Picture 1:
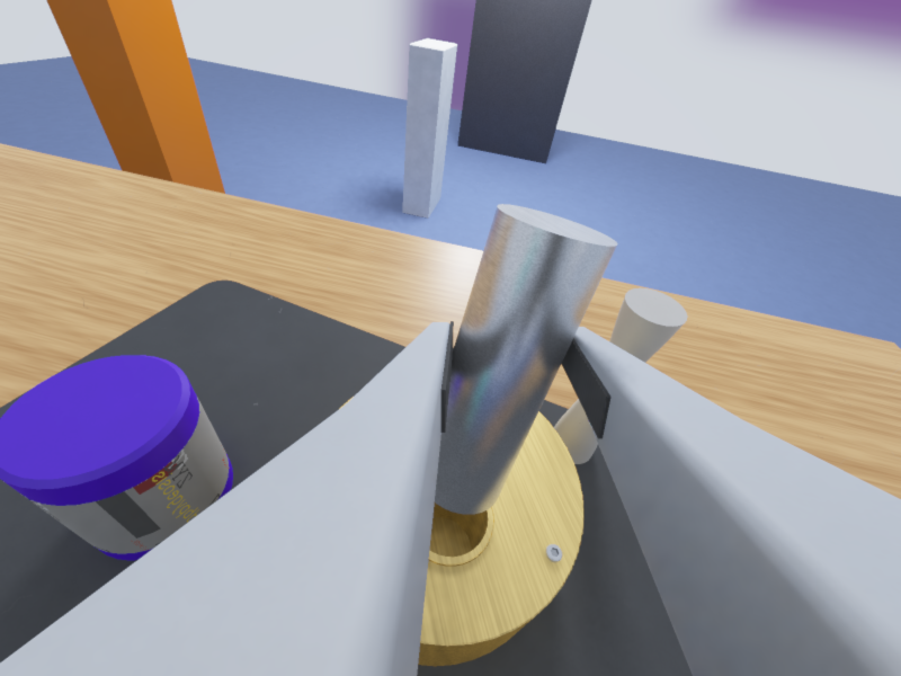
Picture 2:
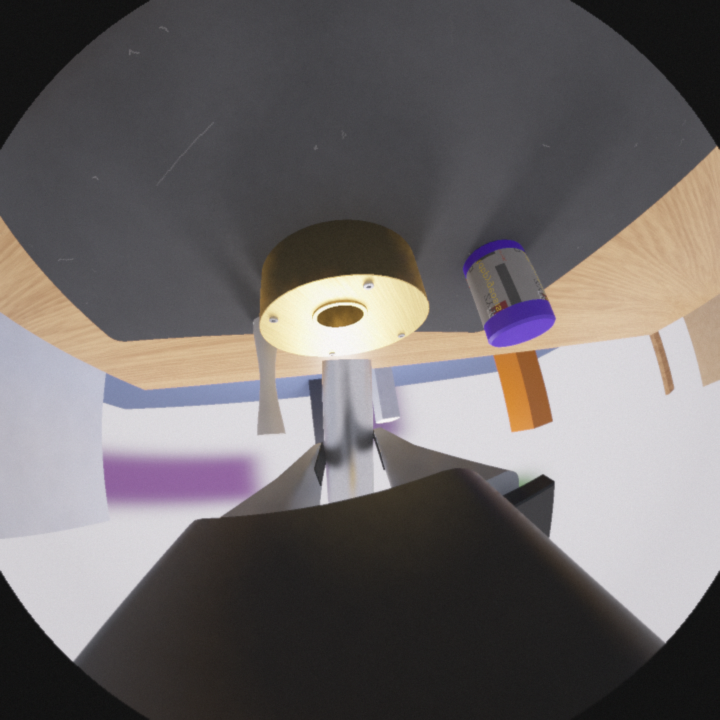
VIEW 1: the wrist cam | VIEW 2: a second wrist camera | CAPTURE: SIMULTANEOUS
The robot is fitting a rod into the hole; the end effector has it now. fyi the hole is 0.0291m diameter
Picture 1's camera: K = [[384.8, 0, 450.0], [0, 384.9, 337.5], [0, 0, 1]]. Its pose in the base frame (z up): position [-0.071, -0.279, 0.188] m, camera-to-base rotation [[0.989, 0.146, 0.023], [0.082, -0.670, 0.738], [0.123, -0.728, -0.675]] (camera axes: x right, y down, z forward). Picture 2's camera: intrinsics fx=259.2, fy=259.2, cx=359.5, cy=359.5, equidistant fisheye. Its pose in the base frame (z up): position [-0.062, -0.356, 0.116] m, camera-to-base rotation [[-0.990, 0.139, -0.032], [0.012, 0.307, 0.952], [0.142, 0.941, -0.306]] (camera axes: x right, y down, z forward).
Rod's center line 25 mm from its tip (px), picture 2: (347, 404)
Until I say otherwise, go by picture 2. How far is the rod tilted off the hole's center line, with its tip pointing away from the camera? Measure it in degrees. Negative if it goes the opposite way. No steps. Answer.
-14.8
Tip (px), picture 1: (459, 476)
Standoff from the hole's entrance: 27.4 mm
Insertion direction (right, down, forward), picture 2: [-0.14, -0.94, 0.31]
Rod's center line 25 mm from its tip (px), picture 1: (481, 418)
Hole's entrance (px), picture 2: (340, 317)
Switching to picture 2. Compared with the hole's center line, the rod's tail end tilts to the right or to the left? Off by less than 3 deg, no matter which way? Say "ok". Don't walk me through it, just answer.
Left
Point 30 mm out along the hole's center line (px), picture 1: (461, 475)
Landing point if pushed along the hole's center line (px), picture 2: (341, 317)
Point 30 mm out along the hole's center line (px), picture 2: (346, 364)
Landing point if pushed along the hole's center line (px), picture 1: (449, 511)
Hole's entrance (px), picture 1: (449, 514)
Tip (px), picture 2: (346, 360)
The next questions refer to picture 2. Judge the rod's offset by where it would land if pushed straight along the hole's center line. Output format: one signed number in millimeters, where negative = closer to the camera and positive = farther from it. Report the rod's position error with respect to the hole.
1.1
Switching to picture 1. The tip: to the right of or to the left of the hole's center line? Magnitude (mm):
0.6 mm left
